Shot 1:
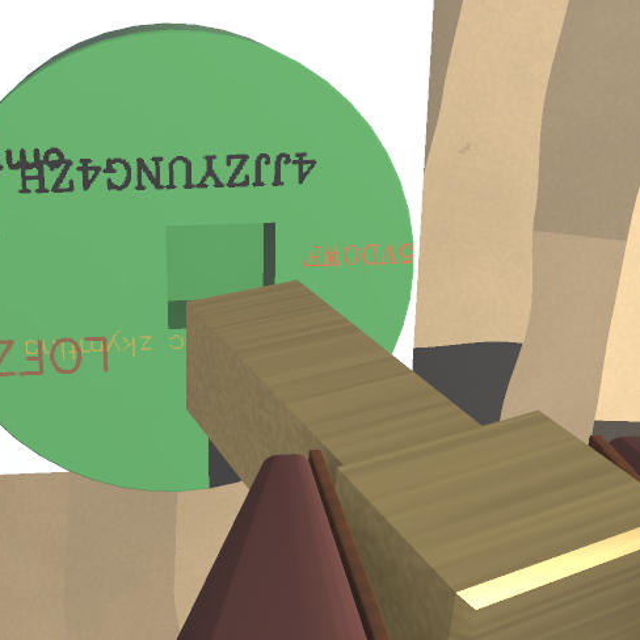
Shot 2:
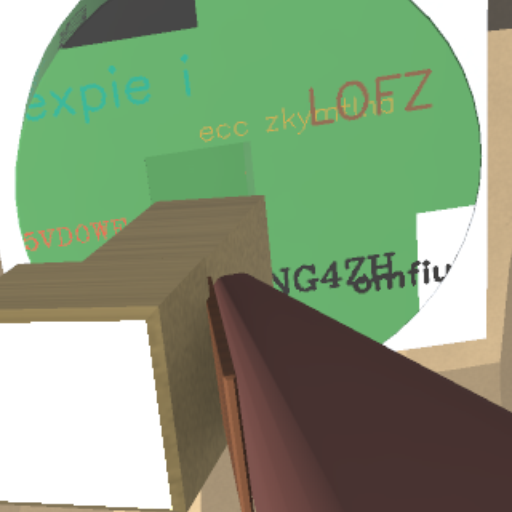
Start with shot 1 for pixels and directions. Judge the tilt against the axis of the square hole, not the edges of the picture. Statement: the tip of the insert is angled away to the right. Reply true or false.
false
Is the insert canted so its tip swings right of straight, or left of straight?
Left
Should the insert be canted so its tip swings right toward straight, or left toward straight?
Right
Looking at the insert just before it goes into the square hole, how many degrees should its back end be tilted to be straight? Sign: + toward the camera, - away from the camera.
+13°
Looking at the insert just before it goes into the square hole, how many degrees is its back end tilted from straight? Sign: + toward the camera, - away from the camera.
-13°
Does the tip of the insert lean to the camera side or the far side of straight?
It leans to the camera side, by 13°.
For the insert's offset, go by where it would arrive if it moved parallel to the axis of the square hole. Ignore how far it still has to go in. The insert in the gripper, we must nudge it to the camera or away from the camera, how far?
To the camera, 1.0 mm.
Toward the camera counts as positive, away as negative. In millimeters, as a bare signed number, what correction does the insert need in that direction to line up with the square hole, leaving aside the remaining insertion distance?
1.0
